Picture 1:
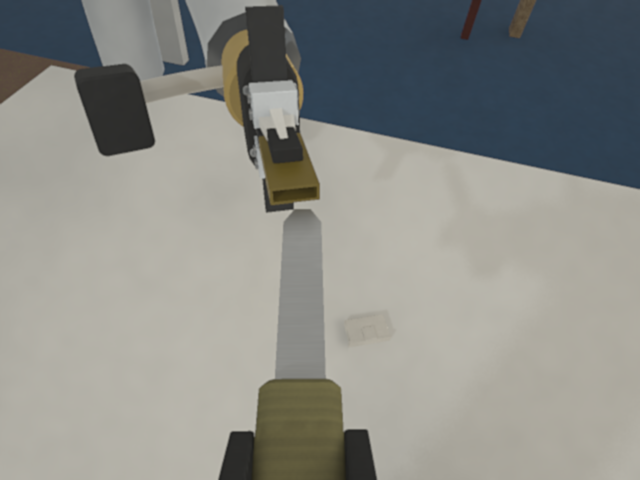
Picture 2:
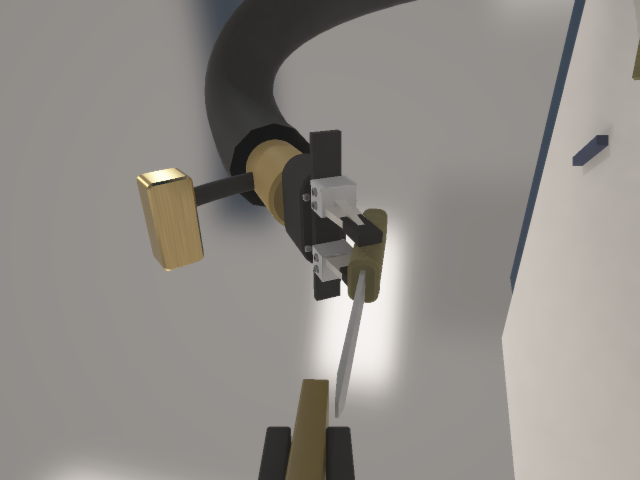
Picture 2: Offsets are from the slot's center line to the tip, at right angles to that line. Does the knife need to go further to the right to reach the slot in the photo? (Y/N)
N
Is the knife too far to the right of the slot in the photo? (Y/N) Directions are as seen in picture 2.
Y
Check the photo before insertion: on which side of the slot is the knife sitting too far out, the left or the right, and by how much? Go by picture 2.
The right, 6 mm
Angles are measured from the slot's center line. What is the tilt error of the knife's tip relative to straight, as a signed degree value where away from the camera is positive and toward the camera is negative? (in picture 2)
+11.0°
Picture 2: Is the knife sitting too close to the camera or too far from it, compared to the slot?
Too far
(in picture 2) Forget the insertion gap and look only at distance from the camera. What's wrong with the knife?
Too far from the camera.
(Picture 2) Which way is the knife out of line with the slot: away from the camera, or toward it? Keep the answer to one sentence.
It is out of line away from the camera.
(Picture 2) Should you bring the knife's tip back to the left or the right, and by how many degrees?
The right, 7.0°
